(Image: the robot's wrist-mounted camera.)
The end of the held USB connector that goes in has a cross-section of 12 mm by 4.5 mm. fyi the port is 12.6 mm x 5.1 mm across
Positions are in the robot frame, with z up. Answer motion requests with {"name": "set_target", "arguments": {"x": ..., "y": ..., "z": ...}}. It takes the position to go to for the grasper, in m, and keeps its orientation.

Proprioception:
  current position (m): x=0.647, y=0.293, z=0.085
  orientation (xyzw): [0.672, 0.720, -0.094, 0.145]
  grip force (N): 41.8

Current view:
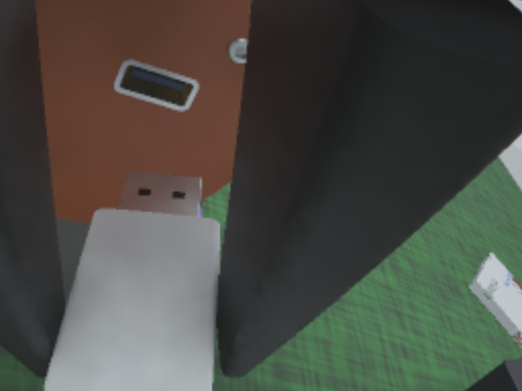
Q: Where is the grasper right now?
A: x=0.647, y=0.293, z=0.085
